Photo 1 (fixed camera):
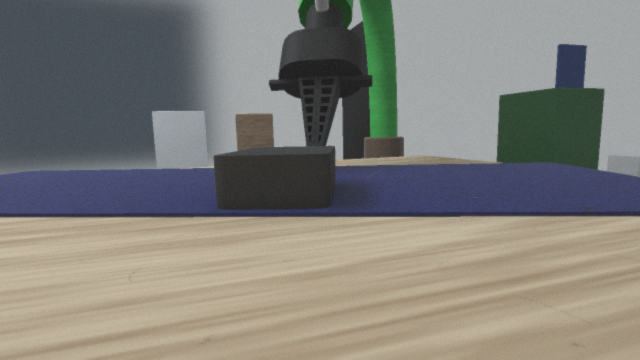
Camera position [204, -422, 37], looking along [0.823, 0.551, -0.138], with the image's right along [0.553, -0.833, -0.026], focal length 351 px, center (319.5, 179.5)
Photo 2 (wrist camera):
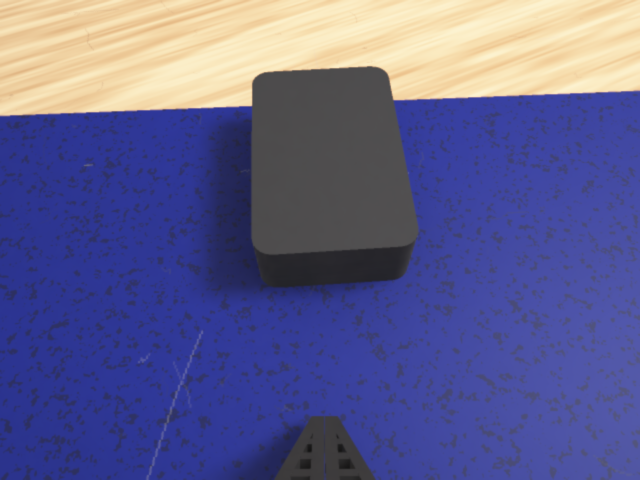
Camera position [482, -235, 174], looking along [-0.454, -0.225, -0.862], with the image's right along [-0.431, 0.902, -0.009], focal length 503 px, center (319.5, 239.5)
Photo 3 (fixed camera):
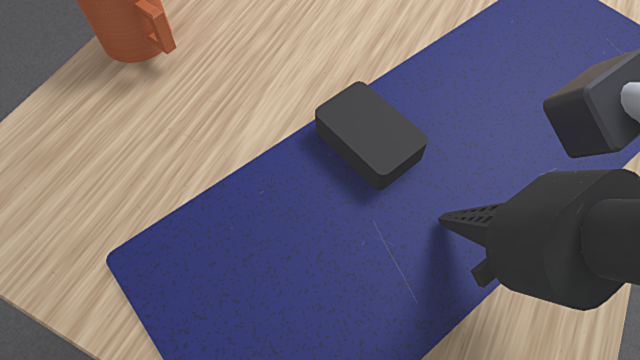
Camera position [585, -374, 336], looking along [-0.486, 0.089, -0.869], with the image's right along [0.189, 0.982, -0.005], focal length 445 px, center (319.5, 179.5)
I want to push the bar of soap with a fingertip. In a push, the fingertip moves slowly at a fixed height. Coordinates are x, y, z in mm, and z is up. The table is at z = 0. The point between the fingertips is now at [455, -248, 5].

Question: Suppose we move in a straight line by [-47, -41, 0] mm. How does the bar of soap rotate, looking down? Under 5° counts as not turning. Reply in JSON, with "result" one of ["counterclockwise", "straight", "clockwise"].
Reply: {"result": "clockwise"}

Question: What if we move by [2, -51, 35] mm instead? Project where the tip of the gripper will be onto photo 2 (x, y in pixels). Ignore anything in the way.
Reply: [157, 327]
